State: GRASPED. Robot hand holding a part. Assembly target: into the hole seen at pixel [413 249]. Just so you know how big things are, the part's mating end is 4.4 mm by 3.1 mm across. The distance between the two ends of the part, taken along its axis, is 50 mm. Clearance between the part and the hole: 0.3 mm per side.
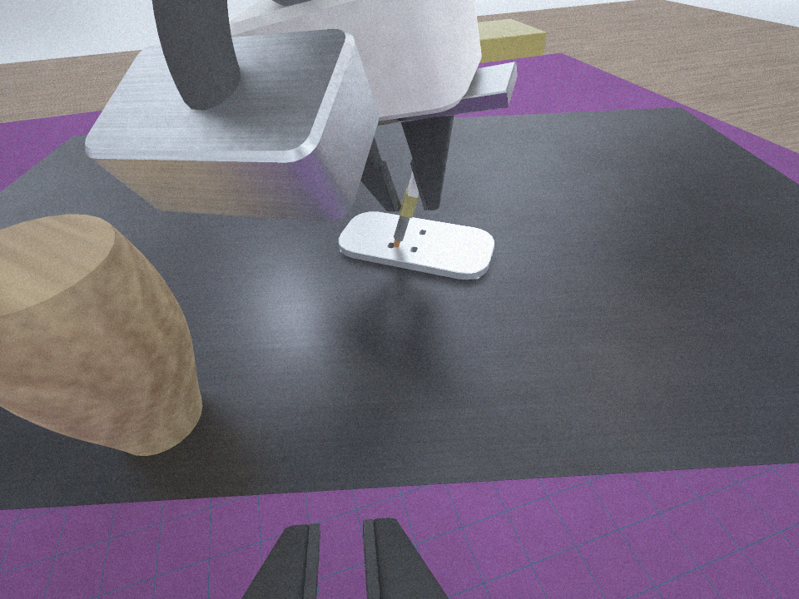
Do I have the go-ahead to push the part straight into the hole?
Not yet. Swing the part's top 17° left and 4° towards the camera, pivoting on its tip. Roll it 19° clockwise, as seen from its top. Shift the part 9.7 mm right and 3.5 mm towards the camera. Then slide it straight in.

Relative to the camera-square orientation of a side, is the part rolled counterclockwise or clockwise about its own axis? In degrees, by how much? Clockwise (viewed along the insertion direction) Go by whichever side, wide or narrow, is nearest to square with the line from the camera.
Unclear from this view: probably between 27° clockwise and 21° counterclockwise. A closer look or another angle would help.

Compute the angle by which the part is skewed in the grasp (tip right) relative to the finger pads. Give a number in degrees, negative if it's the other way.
-27

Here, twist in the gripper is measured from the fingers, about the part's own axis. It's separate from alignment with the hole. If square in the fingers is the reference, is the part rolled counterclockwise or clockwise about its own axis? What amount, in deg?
Unclear from this view: somewhere between 13° counterclockwise and 61° counterclockwise. A closer look or another angle would help.
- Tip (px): (396, 245)
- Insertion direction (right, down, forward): [0.03, 0.71, 0.70]
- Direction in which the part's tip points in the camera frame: [-0.26, 0.74, 0.63]

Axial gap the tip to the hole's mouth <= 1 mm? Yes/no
Yes
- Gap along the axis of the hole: 0.7 mm
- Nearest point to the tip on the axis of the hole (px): (413, 248)
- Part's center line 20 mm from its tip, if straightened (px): (394, 213)
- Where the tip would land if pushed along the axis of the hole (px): (396, 246)
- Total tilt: 17°
